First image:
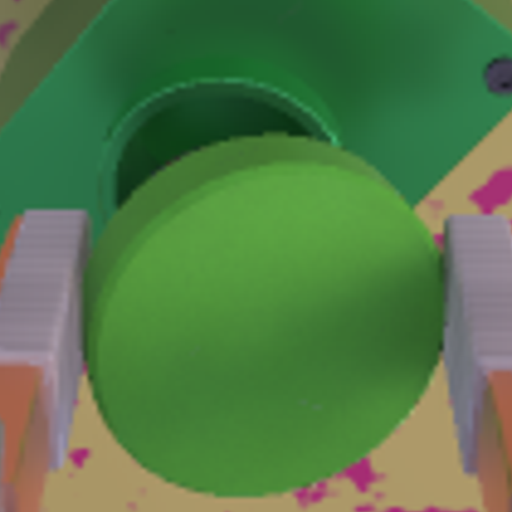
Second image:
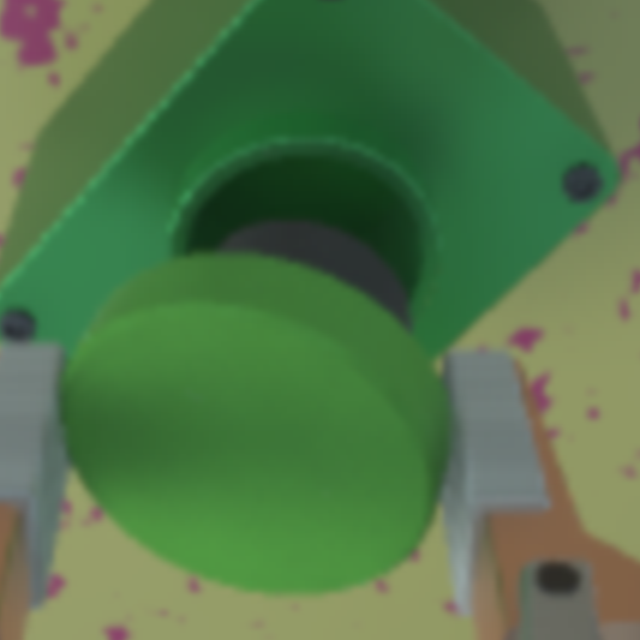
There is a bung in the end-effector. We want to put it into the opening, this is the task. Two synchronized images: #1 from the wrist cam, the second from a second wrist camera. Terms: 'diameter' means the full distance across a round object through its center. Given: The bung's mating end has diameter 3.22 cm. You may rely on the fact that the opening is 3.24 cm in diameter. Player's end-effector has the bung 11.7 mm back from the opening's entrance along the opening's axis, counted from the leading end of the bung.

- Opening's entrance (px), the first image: [223, 192]
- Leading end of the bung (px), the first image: [219, 235]
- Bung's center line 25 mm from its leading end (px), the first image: [267, 323]
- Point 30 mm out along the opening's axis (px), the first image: [214, 311]
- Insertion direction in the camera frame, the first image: [0.01, -0.41, 0.91]
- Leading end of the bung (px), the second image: [305, 309]
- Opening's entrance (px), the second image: [303, 261]
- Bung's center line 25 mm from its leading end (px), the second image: [250, 441]
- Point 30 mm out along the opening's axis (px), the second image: [309, 395]
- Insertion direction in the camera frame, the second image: [0.01, -0.48, 0.88]
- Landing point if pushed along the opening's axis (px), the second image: [303, 261]
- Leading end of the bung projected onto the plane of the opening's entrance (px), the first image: [223, 192]

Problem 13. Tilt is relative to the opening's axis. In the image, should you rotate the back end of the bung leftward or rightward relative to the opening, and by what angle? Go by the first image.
Leftward, 15°

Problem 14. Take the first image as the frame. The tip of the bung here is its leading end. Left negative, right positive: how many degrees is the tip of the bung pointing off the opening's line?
-15°

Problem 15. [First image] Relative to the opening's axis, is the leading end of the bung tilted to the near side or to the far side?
Far side
